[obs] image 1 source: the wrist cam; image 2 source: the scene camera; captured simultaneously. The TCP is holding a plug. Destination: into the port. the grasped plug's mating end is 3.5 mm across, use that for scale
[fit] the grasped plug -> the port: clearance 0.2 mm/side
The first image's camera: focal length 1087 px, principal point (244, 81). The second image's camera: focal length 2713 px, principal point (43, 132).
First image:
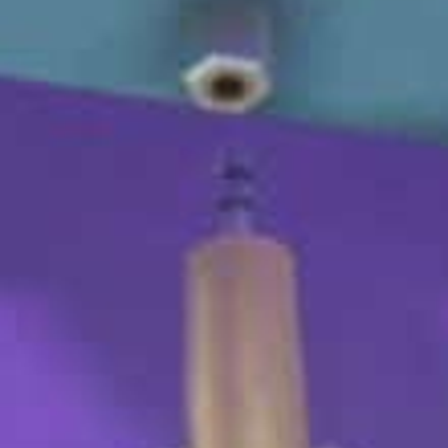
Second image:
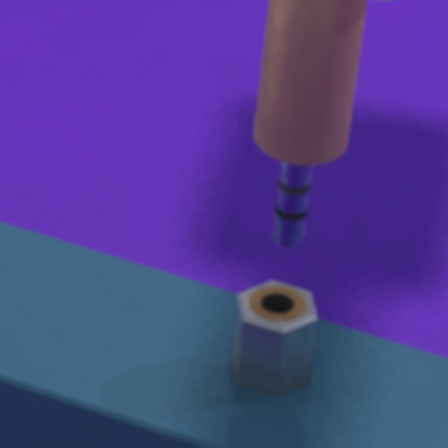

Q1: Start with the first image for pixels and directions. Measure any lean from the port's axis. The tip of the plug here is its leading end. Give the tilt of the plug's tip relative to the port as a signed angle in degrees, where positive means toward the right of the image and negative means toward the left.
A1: -2°
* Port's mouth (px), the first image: (227, 87)
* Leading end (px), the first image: (232, 145)
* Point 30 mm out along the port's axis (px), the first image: (228, 340)
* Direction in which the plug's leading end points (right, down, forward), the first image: [-0.05, -0.76, 0.65]
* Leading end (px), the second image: (287, 242)
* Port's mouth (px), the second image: (277, 303)
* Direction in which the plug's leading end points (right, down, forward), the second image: [-0.05, 0.83, 0.56]
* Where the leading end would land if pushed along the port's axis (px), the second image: (282, 302)
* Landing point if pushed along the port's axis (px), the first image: (232, 84)
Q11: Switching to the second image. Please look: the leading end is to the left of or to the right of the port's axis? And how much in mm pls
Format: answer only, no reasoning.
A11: 0.5 mm right
